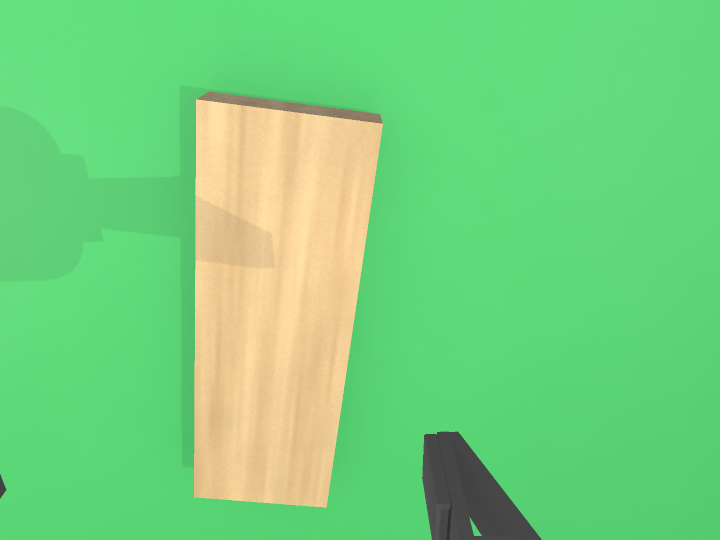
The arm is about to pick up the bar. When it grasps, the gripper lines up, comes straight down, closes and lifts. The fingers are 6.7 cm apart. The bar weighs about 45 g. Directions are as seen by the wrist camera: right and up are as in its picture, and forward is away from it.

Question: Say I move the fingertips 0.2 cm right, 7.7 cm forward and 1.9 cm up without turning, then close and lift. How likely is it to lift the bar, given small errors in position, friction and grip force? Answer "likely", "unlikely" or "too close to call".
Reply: likely
